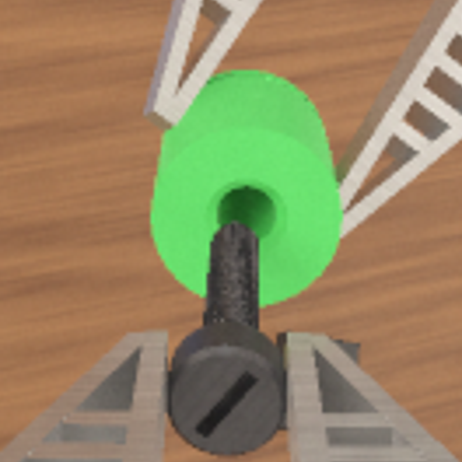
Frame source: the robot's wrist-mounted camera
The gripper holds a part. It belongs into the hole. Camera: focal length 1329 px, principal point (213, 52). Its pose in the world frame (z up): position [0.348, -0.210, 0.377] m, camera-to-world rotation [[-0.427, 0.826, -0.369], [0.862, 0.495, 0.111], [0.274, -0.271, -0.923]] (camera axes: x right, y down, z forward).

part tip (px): (234, 244)
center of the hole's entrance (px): (246, 218)
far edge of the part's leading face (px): (235, 266)
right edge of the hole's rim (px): (277, 218)
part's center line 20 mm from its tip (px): (231, 315)
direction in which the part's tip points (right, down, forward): [0.04, -0.24, 0.97]
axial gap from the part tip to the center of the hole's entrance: 4 mm
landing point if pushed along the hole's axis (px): (234, 231)
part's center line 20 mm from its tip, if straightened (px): (235, 315)
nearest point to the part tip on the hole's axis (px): (247, 231)

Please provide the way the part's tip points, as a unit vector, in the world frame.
[-0.57, 0.02, -0.82]

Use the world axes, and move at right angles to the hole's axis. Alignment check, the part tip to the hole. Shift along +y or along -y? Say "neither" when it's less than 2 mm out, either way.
neither

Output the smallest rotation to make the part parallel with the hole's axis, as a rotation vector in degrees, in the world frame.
[-1, -1, 1]

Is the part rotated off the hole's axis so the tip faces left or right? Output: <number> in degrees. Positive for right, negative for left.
1.3
